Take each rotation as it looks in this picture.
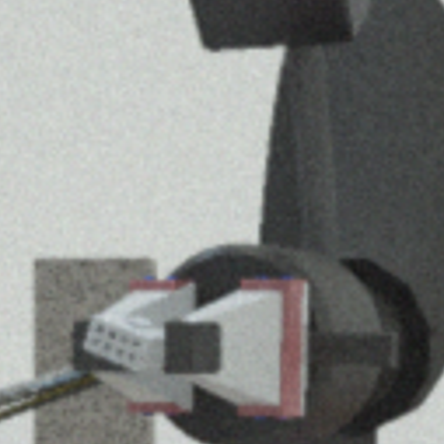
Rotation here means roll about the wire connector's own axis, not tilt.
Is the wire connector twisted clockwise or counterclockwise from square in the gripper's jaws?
Clockwise
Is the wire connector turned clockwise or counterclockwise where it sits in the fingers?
Clockwise
